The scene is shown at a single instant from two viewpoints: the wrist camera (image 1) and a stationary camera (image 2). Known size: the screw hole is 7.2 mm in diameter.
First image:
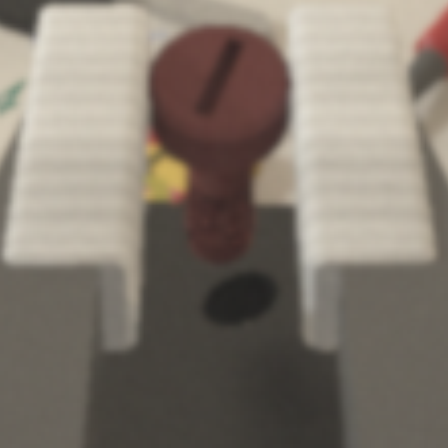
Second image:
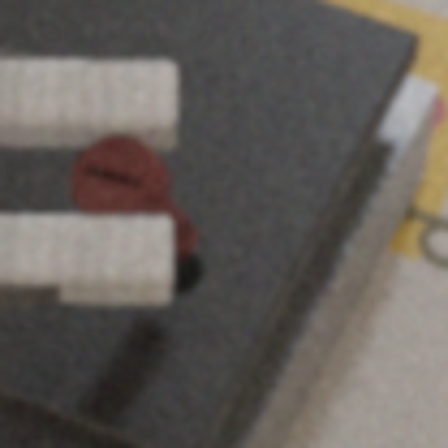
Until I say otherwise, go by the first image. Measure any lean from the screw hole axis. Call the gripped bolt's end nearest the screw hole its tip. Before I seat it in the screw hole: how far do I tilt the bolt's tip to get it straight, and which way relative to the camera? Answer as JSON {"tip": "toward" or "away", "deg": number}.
{"tip": "toward", "deg": 24}
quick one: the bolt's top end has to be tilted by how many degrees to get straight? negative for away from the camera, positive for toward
-24°
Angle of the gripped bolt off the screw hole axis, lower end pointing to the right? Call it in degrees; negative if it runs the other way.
-11
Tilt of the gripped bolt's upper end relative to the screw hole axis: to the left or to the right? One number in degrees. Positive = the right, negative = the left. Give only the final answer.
11
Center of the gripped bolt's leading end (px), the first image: (220, 237)
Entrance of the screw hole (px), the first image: (240, 298)
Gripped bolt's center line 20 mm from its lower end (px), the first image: (219, 105)
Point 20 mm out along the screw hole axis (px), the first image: (172, 123)
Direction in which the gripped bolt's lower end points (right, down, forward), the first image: [-0.01, 0.63, 0.78]
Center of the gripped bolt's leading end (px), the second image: (176, 239)
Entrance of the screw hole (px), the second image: (175, 271)
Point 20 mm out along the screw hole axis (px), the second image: (181, 176)
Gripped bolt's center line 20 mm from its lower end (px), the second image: (123, 186)
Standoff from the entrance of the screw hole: 7 mm
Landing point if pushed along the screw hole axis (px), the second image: (174, 273)
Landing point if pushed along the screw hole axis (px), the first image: (243, 298)
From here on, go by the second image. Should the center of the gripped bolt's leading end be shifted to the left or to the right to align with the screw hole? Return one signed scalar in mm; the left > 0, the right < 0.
0
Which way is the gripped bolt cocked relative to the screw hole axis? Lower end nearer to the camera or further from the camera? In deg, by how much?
Further, 17 degrees
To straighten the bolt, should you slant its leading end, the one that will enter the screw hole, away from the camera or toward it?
toward
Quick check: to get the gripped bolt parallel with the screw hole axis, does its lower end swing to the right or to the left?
Left
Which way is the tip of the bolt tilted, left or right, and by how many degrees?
Right, 20 degrees
